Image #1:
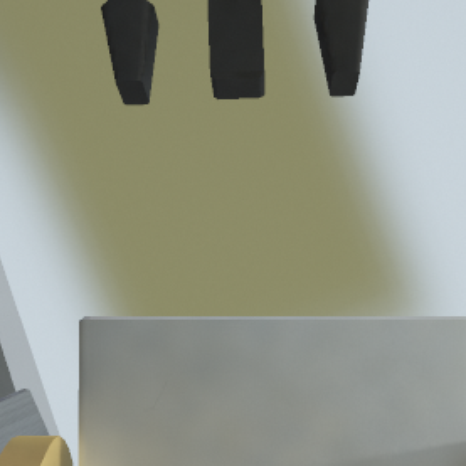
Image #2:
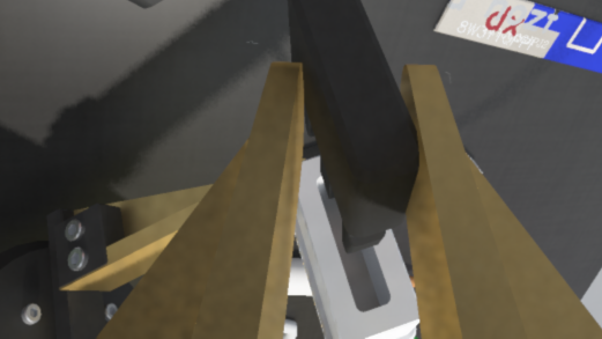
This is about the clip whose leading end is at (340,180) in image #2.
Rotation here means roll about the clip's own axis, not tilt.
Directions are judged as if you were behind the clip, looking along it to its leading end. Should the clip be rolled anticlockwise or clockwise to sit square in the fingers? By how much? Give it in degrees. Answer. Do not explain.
Clockwise, 19 degrees

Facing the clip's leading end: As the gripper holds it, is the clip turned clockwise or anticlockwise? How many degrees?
Clockwise, 19 degrees

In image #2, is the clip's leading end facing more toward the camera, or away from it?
Away
